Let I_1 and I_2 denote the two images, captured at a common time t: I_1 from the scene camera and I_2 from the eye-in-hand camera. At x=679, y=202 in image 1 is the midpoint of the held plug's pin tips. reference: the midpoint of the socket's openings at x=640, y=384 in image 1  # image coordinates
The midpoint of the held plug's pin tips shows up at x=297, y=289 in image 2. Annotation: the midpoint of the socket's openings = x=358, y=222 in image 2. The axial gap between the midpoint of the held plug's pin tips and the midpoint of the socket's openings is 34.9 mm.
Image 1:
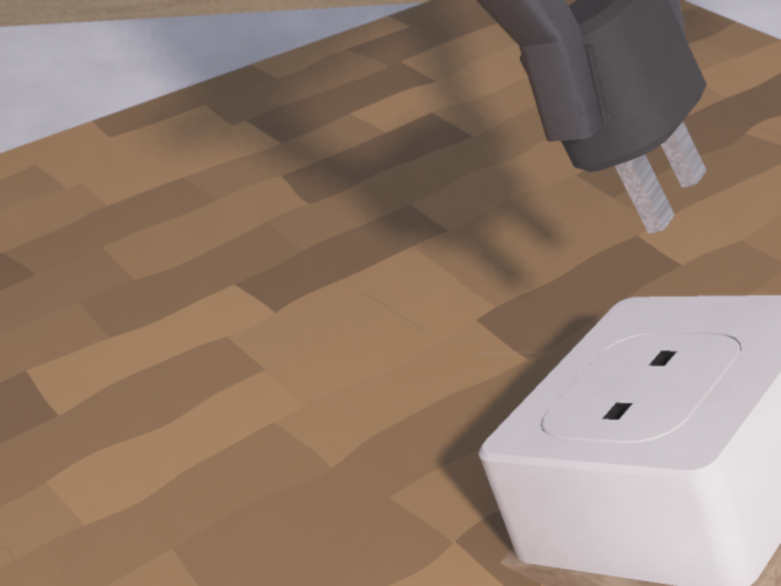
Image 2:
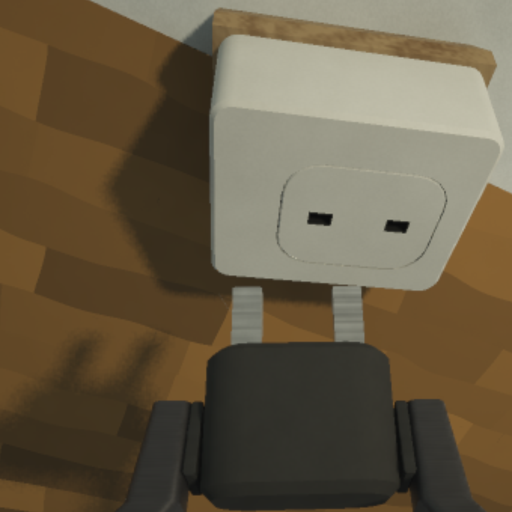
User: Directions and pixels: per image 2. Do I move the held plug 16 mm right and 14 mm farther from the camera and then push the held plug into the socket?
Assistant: Not yet. Tilt the held plug's back end 10 degrees closer to the camera, pivoting on its tip. Twist it 7 degrees clockwise, as seen from its back end. Then make that move, and guide it straight in.
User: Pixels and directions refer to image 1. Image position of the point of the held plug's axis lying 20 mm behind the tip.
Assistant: x=639, y=121
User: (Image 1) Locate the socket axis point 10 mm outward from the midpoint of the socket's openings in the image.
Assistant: x=628, y=345
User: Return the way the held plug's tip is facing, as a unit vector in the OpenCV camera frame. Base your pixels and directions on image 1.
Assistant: [0.47, 0.84, 0.26]
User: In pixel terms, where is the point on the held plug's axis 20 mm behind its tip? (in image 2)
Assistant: x=298, y=372
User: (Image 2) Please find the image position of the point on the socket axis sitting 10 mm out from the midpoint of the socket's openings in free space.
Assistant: x=361, y=249
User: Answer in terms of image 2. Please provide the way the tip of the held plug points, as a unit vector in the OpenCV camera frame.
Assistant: [-0.03, -0.92, 0.38]
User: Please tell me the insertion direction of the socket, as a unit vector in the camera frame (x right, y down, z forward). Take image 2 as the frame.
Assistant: [-0.02, -0.84, 0.54]
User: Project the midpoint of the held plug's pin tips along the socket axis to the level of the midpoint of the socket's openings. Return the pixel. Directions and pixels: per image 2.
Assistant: x=296, y=185
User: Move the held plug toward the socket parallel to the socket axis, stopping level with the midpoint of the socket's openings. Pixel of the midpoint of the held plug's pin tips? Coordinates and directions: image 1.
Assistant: x=719, y=341
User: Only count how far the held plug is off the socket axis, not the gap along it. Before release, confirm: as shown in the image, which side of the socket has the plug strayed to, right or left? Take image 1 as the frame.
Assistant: Right
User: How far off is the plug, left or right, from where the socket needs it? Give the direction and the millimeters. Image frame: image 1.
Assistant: 19 mm right
